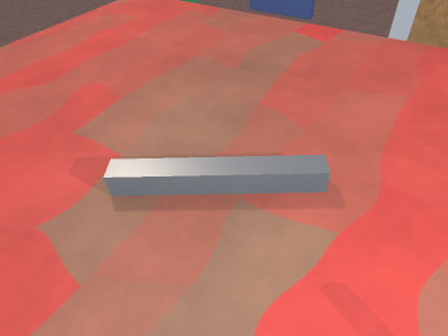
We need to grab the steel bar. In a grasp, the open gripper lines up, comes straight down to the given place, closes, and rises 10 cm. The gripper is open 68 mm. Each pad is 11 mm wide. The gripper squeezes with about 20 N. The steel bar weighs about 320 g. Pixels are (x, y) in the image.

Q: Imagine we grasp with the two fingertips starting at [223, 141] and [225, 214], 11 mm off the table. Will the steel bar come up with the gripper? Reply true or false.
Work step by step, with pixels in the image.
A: Way in: clear.
The fingers overlap it by 6 mm from their tips.
Width at the pads: 16 mm
Once gripped, the pads press on it head-on.
Weight: about 320 g
Center of mass: [216, 175], 5 mm horizontally from the middle of where it's gripped
The pads can hold that.
Answer: true
